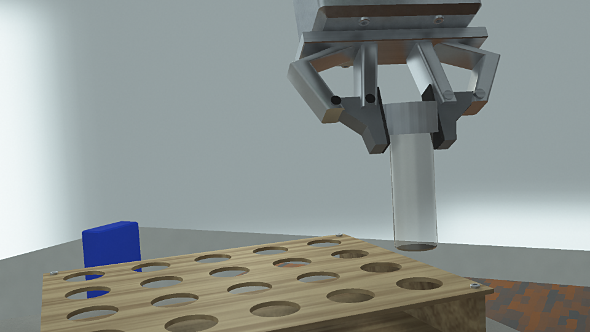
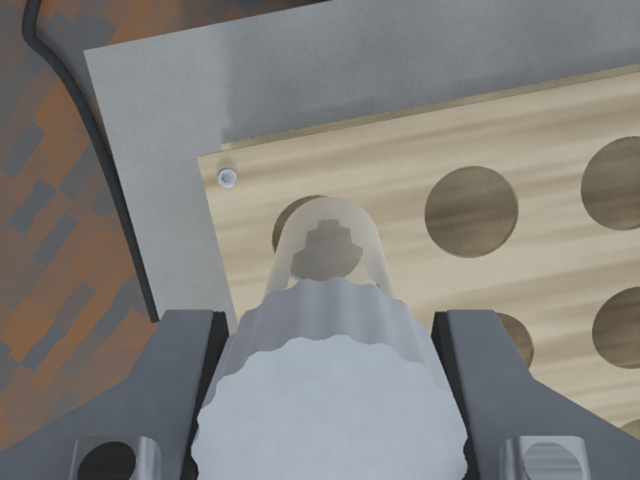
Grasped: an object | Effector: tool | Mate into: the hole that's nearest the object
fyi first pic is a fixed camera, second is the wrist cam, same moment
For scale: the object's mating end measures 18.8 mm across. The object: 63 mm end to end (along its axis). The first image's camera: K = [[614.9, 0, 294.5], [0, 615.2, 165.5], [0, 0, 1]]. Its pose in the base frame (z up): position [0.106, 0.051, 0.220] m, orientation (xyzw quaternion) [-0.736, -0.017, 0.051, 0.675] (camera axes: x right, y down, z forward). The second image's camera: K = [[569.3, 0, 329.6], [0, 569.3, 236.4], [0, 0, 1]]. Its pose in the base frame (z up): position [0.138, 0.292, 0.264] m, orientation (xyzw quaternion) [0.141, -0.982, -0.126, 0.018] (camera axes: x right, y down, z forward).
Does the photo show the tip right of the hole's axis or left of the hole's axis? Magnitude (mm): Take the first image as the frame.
Left, 0.9 mm
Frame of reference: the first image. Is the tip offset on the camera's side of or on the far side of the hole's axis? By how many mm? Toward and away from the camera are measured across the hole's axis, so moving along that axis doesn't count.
Camera's side, 4.8 mm
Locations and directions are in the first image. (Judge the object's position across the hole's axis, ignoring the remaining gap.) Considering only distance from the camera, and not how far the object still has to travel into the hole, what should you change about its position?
Move it farther from the camera
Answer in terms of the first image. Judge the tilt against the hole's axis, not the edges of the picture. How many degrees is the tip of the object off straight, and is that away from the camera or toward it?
2°, toward the camera
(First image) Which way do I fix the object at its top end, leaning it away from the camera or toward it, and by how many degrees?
Toward the camera, 2°
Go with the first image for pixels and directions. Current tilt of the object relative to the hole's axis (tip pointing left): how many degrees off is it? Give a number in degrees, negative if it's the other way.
-1
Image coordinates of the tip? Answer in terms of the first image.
(416,247)
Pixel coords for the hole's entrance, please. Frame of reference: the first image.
(419,283)
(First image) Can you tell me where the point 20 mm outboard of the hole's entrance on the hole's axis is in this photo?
(417,239)
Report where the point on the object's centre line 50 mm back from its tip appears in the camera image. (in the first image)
(410,133)
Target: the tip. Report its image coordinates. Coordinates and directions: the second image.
(329,243)
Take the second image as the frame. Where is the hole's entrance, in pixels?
(318,241)
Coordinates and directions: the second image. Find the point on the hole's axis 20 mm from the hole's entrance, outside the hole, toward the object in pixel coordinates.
(316,268)
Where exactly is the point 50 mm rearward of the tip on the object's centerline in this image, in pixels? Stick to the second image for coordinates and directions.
(329,380)
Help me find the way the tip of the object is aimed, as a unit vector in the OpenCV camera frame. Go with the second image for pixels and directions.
[0.00, -0.28, 0.96]
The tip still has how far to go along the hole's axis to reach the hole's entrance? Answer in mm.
17.4 mm
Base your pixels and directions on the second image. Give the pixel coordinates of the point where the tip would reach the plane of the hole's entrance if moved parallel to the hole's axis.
(329,222)
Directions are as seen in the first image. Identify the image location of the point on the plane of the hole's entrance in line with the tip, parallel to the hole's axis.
(417,286)
